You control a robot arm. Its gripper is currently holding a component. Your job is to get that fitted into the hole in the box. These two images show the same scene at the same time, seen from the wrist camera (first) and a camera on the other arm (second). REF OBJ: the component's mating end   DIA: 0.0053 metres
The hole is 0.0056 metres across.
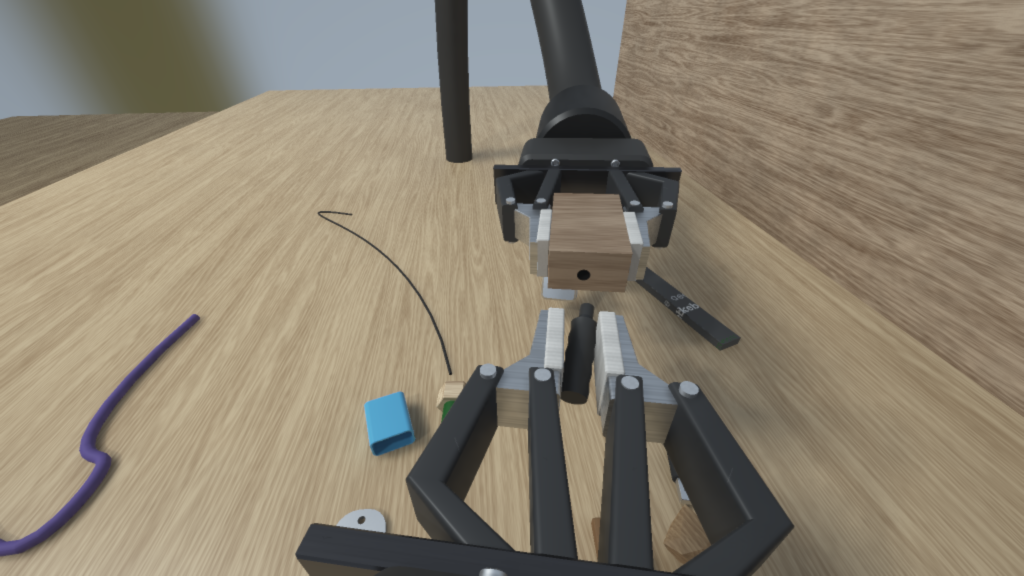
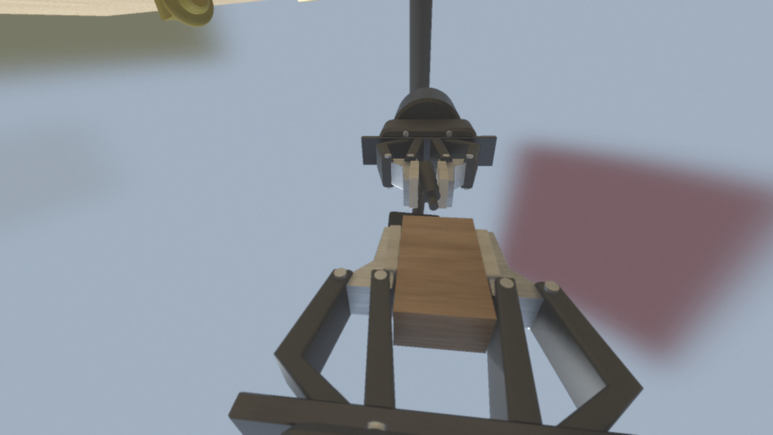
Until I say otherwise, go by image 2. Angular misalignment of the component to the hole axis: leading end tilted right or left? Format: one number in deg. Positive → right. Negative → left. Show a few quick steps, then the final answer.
Leading end at (433, 207)
30 mm back along its center line: (426, 173)
If it were straight, that would be at (432, 181)
The difference has a component of 5.5 px left
At about 1.62 px/mm, that's 5.5 / 1.62 = 3.4 mm
Its tail end leans asin(3.4 / 30) = 7° that way, so its leading end points right
Answer: 7
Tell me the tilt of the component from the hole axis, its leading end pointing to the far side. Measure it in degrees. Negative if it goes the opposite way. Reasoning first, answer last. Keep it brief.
Leading end at (433, 207)
30 mm back along its center line: (426, 173)
If it were straight, that would be at (432, 181)
The difference has a component of 9.6 px to the near side
At about 1.44 px/mm, that's 9.6 / 1.44 = 6.7 mm
Its tail end leans asin(6.7 / 30) = 13° that way, so its leading end points to the far side
Answer: 13
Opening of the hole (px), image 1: (583, 275)
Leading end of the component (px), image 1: (587, 307)
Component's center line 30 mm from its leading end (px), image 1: (575, 378)
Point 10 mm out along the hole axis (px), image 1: (584, 289)
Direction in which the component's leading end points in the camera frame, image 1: [0.25, -0.75, 0.61]
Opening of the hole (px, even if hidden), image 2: (432, 230)
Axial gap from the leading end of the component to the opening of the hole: 19.4 mm
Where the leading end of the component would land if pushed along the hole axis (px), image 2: (435, 228)
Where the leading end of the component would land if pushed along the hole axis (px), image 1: (585, 276)
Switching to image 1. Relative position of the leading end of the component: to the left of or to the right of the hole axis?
Right
